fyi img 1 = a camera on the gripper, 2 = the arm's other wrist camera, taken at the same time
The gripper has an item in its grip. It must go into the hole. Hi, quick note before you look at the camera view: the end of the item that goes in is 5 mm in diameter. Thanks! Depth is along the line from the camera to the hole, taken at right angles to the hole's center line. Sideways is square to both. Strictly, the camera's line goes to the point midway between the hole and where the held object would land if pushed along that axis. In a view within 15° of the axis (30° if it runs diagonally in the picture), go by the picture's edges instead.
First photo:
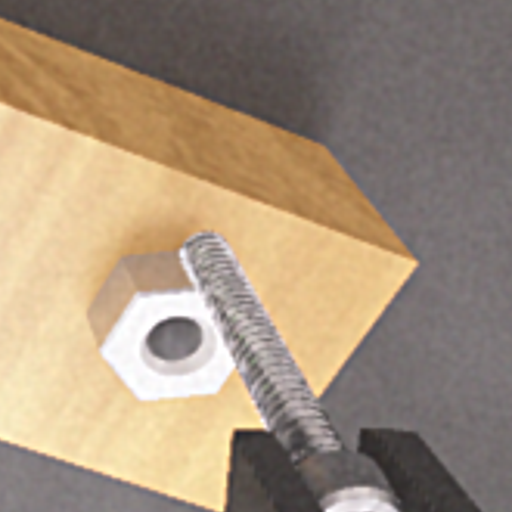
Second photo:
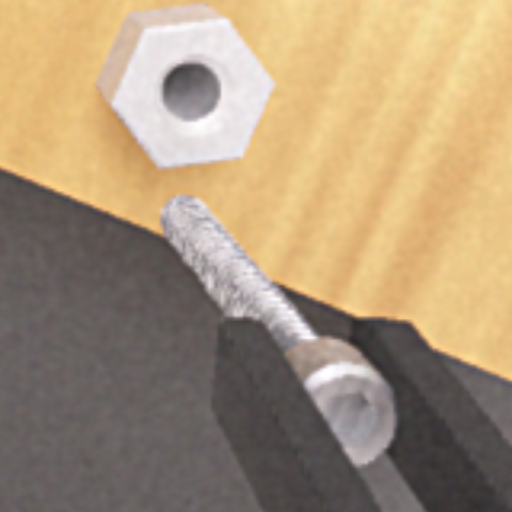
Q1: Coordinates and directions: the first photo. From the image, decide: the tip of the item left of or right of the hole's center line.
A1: Right

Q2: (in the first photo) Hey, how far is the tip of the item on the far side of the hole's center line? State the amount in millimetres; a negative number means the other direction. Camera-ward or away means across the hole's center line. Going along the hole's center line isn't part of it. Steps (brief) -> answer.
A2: The first photo: leading end at [203, 249], hole at [178, 346]
The second photo: leading end at [183, 218], hole at [195, 95]
Let g be the gap along the axis, d the offset away from the first photo's camera, and s the offset to the right in the first photo
s ≈ 6.6 mm
In the first photo it looks -7.3 mm out along the axis: 0.72 g + 0.7 d - 0.02 s = -7.3
In the second photo it looks 6.7 mm out along the axis: 0.46 g - 0.83 d - 0.3 s = 6.7
Solving: g = 0.1 mm, d = -10.4 mm
Answer: -10.4
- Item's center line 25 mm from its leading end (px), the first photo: [314, 456]
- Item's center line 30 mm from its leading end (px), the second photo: [335, 405]
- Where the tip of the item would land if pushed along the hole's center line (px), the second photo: [182, 217]
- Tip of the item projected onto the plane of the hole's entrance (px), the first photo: [203, 248]

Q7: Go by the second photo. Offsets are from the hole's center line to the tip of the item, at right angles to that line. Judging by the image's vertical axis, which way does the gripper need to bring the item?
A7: Up

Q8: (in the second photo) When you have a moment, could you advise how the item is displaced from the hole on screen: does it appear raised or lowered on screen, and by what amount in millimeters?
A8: Lowered, 12.3 mm
